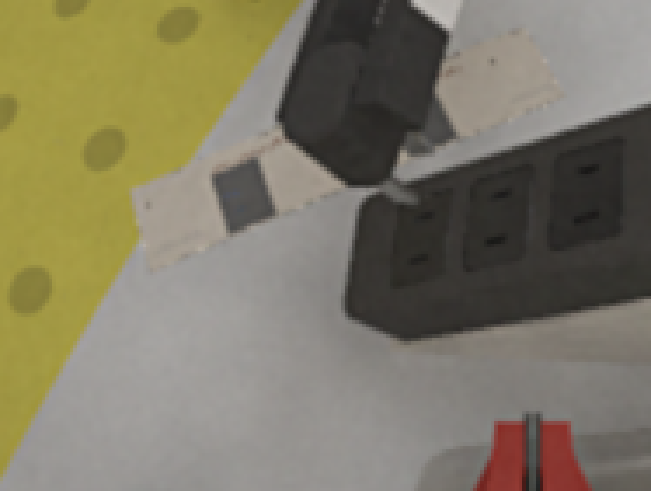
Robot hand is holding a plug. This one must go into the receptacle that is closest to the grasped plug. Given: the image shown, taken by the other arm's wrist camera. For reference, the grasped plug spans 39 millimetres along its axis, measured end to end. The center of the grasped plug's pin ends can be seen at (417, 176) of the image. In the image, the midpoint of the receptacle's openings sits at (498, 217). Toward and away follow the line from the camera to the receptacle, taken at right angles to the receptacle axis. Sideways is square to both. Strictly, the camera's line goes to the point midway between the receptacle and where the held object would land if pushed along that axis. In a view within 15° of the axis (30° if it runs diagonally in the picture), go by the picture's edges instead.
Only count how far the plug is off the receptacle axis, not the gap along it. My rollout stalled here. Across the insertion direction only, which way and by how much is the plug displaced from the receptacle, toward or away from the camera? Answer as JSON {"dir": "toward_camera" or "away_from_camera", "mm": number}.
{"dir": "away_from_camera", "mm": 2}
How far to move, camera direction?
2 mm toward the camera.
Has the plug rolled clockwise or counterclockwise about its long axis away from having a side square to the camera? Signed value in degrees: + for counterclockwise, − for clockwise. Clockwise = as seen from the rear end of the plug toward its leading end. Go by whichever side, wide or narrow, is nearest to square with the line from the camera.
30.4
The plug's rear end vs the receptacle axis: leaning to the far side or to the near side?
near side
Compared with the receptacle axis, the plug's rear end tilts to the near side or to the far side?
near side
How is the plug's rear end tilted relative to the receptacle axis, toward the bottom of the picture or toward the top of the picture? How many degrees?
6.6° up
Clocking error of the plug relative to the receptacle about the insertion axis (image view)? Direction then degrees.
CW 12.1 deg
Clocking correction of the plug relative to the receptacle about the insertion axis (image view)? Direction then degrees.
CCW 12.1 deg
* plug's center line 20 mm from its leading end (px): (371, 135)
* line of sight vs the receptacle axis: 46.4°
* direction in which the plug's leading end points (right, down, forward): [0.40, 0.45, 0.80]
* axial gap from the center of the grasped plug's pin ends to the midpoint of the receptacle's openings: 27 mm
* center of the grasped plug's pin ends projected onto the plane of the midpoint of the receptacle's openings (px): (488, 220)
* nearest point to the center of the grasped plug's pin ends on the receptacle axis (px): (427, 172)
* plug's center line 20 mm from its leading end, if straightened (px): (356, 138)
